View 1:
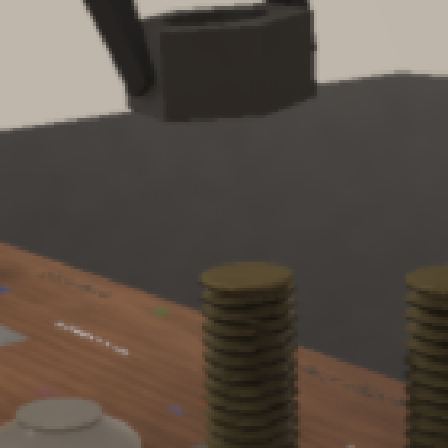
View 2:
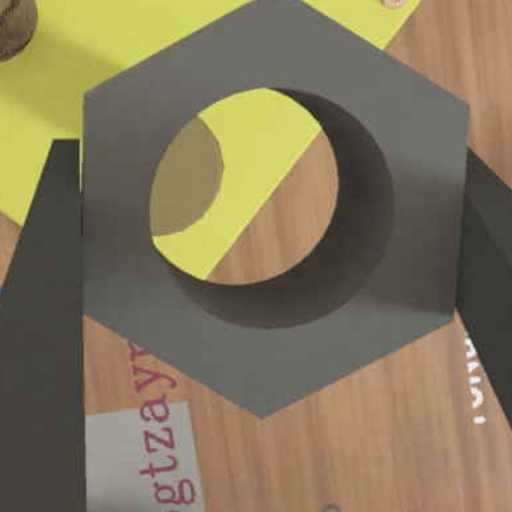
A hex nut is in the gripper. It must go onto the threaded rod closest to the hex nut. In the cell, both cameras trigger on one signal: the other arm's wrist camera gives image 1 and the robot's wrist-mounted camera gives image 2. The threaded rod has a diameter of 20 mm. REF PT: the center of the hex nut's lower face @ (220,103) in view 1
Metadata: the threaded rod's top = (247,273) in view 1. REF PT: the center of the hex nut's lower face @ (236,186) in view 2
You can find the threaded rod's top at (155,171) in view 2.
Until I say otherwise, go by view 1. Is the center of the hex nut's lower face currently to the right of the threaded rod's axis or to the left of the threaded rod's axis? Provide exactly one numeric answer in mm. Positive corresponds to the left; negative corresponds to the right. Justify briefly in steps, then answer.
Leading end at (220,103), threaded rod at (247,273)
Gap along the axis ≈ 36.5 mm
Pushed straight on, it lands at (225,281)
Its miss has a component of 22.3 px to the left
Scale that way ≈ 4.97 px/mm
Offset = 22.3 / 4.97 = 4.5 mm
So: 4.5
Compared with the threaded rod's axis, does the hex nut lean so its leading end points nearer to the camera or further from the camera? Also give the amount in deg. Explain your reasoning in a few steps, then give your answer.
If it were straight, the hex nut would be seen about 82° from end-on
It's seen about 79° from end-on
Its rear end leans 82 - 79 = 3° nearer to the camera, so its leading end points further from the camera
So: Further, 3°
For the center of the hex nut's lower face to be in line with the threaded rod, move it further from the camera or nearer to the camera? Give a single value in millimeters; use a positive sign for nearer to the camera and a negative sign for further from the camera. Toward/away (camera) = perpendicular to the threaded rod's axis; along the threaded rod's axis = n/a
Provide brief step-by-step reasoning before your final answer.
Leading end at (220,103), threaded rod at (247,273)
Gap along the axis ≈ 36.5 mm
Pushed straight on, it lands at (225,281)
Its miss has a component of 8.2 px nearer to the camera
Scale that way ≈ 1.26 px/mm
Offset = 8.2 / 1.26 = 6.5 mm
So: -6.5
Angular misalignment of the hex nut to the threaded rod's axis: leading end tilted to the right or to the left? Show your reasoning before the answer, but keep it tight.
Leading end at (220,103)
10 mm back along its center line: (217,52)
If it were straight, that would be at (218,52)
The difference has a component of 1.6 px to the left
At about 5.2 px/mm, that's 1.6 / 5.2 = 0.3 mm
Its rear end leans asin(0.3 / 10) = 2° that way, so its leading end points to the right
So: Right
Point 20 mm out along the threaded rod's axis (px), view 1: (245,178)
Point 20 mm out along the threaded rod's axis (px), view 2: (161,194)
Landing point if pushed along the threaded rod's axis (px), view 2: (205,146)
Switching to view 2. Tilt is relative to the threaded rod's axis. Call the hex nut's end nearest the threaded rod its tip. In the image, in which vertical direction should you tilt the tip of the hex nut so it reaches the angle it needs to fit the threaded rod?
Up
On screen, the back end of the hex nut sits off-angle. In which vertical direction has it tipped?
Up
